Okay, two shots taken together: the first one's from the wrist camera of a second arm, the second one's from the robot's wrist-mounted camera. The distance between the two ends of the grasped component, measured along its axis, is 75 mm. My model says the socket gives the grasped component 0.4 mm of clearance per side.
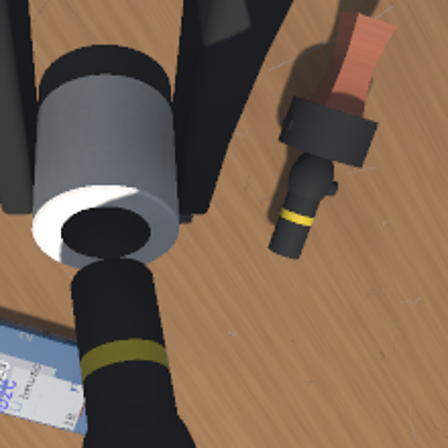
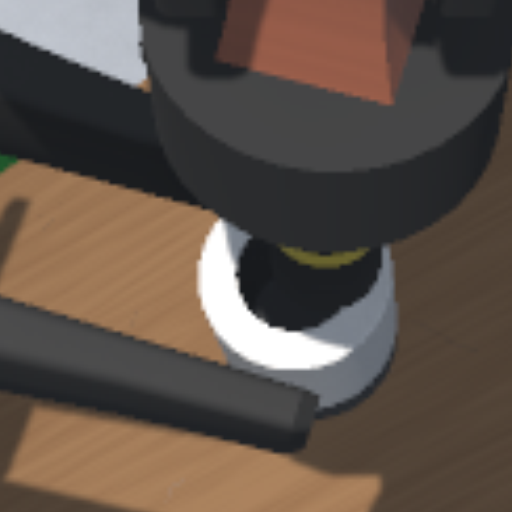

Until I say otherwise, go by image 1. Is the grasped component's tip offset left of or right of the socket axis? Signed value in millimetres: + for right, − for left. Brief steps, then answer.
Tip at (111, 279), socket at (105, 233)
Gap along the axis ≈ 4.8 mm
Pushed straight in, it lands at (110, 247)
Its miss has a component of 5.1 px right
Scale that way ≈ 7.96 px/mm
Offset = 5.1 / 7.96 = 0.6 mm
So: 0.6
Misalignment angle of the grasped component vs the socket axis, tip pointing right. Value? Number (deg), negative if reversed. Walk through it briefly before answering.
Tip at (111, 279)
20 mm back along its center line: (134, 430)
If it were straight, that would be at (112, 429)
The difference has a component of 21.5 px right
At about 8.9 px/mm, that's 21.5 / 8.9 = 2.4 mm
Its tail end leans asin(2.4 / 20) = 7° that way, so its tip points left
So: -7
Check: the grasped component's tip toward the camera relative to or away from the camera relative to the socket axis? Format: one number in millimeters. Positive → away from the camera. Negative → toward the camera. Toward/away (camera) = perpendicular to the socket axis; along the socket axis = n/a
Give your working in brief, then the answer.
Image 1: tip at (111, 279), socket at (105, 233)
Image 2: tip at (325, 260), socket at (295, 273)
Let g be the gap along the axis, d the offset away from image 1's camera, and s the offset to the right in image 1
s ≈ 0.6 mm
In image 1 it looks 5.7 mm out along the axis: 0.82 g + 0.58 d = 5.7
In image 2 it looks 3.0 mm across the axis (right is positive): 0.87 d + 0.49 s = 3.0
Solving: g = 4.8 mm, d = 3.1 mm
So: 3.1
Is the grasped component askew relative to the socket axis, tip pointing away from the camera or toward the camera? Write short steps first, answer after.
Tip at (111, 279)
20 mm back along its center line: (134, 430)
If it were straight, that would be at (112, 429)
The difference has a component of 2.1 px away from the camera
At about 3.63 px/mm, that's 2.1 / 3.63 = 0.6 mm
Its tail end leans asin(0.6 / 20) = 2° that way, so its tip points toward the camera
So: toward
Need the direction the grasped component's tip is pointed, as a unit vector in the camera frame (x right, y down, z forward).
[-0.12, -0.83, 0.54]
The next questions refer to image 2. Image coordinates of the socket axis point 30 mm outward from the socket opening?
(268, 172)
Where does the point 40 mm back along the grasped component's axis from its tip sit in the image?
(327, 54)
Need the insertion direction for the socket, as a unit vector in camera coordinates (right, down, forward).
[0.05, 0.36, 0.93]
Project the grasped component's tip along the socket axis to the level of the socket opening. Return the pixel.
(328, 274)
